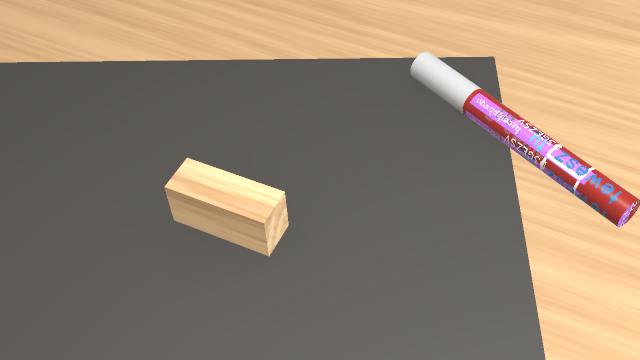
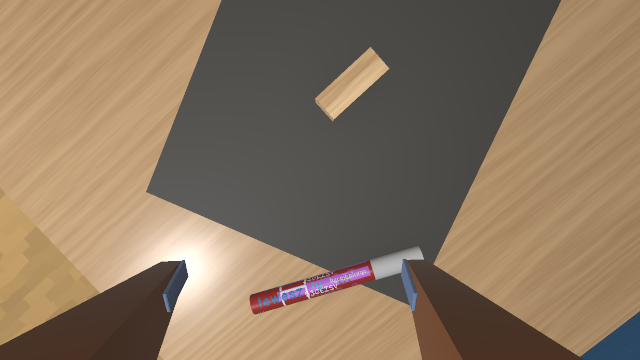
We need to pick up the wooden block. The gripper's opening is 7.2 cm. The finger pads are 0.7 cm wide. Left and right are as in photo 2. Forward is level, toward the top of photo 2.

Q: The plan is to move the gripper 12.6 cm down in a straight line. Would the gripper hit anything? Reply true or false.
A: false
